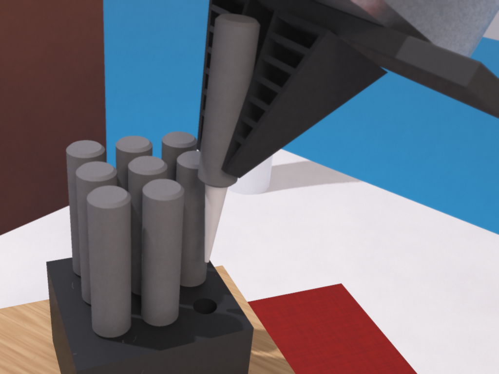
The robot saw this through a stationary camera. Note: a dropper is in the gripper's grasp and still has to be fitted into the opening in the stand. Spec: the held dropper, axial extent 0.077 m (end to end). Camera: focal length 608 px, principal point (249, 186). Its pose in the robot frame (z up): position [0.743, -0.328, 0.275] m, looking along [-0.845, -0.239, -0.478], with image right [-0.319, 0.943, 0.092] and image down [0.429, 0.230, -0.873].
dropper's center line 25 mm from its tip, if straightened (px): (211, 193)
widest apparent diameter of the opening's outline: 24 px
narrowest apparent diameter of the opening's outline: 16 px
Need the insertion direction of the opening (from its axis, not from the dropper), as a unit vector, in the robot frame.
[0.00, 0.00, -1.00]
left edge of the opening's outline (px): (193, 305)
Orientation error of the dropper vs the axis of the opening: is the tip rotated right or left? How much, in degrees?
left, 2.7 degrees
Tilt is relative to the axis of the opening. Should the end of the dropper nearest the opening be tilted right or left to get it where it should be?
right
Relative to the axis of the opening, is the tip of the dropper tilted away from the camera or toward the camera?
toward
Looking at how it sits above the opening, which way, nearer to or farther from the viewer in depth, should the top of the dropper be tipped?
Toward the viewer
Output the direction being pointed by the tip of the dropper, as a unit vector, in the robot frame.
[0.04, -0.03, -1.00]
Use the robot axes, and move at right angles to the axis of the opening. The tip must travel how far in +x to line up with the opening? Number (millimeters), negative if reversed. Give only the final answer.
-0.5
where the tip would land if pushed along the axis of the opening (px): (203, 306)
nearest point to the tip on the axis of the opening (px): (208, 260)
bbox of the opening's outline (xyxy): [192, 298, 217, 314]
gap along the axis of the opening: 18.6 mm
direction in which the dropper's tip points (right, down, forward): [-0.14, 0.88, 0.45]
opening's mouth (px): (205, 306)
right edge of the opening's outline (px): (217, 306)
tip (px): (206, 261)
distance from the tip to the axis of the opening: 0.6 mm
